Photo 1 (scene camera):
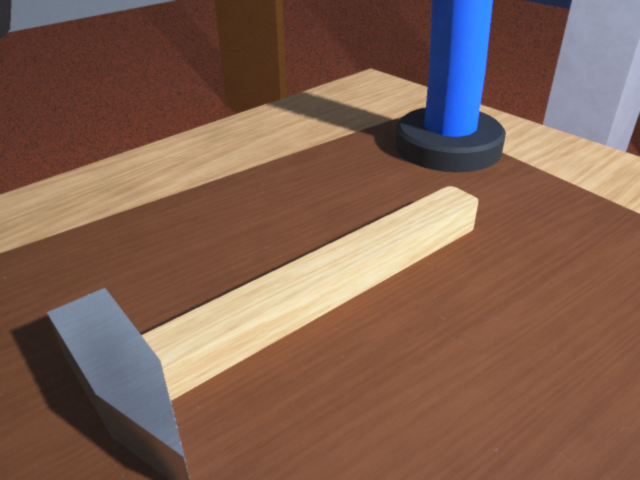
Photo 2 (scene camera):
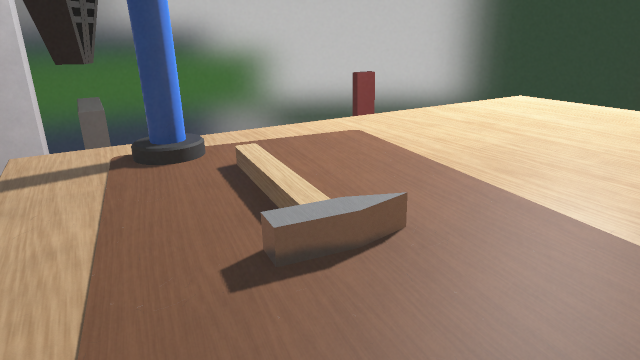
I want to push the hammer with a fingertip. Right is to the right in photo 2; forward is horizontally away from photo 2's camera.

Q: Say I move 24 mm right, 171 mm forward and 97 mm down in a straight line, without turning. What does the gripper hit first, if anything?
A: Nothing
